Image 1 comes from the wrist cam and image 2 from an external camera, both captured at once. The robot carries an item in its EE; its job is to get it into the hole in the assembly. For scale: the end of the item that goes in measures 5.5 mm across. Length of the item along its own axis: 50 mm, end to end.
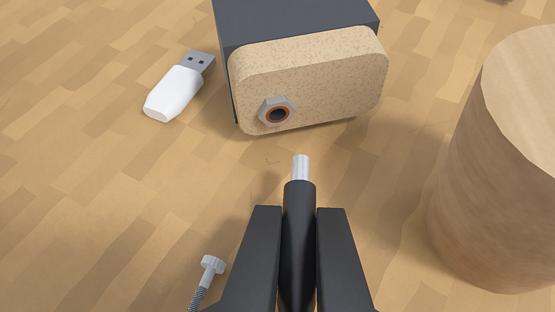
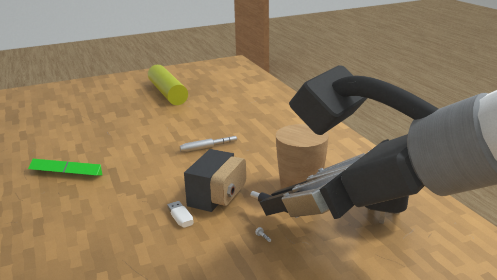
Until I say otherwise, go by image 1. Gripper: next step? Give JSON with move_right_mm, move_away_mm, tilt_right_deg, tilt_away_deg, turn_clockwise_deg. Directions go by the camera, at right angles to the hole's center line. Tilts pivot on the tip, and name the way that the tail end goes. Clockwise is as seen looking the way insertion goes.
{"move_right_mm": -2.8, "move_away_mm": -1.3, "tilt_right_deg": 16, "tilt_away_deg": 6, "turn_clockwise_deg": 0}
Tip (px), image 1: [300, 157]
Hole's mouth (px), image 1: [277, 114]
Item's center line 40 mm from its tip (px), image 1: [296, 290]
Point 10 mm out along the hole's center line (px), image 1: [284, 138]
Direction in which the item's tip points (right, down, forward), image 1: [0.06, -0.79, 0.61]
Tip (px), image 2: [251, 193]
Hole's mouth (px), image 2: [232, 190]
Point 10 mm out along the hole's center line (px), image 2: [242, 192]
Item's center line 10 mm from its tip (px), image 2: [260, 196]
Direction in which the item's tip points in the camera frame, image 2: [-0.76, -0.23, 0.61]
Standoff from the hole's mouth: 17.7 mm
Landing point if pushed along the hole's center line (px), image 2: [234, 189]
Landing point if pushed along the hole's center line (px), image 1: [286, 114]
